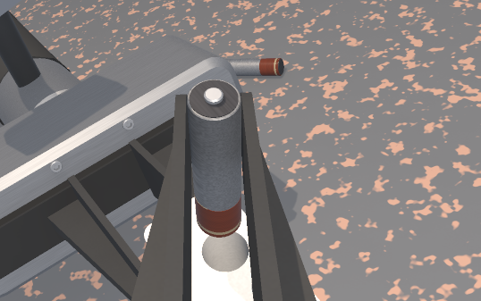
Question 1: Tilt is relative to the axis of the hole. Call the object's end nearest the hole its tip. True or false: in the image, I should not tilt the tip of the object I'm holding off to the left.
True
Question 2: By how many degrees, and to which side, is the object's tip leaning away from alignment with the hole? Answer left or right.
5 degrees, left
